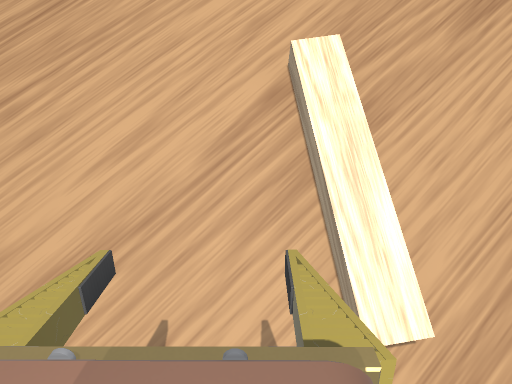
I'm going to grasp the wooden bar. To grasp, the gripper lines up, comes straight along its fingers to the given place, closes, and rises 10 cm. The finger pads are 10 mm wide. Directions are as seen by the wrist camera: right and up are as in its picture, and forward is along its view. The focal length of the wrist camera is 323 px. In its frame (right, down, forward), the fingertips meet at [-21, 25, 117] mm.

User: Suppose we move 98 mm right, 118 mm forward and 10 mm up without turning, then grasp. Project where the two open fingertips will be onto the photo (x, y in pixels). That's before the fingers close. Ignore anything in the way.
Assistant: [320, 212] and [406, 212]

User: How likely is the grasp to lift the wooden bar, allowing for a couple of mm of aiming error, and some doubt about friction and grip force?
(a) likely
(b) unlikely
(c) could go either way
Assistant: a

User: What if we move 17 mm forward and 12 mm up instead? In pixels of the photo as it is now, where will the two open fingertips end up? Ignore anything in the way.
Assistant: [131, 224] and [281, 224]

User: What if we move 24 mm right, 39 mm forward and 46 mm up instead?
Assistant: [198, 149] and [327, 148]

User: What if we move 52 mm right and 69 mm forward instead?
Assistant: [256, 235] and [364, 235]

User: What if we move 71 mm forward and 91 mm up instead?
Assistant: [167, 80] and [274, 79]

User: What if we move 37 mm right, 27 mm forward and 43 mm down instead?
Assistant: [224, 345] and [363, 346]

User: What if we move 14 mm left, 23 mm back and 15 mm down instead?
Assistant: [33, 331] and [245, 331]

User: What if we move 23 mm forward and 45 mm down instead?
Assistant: [136, 354] and [280, 355]
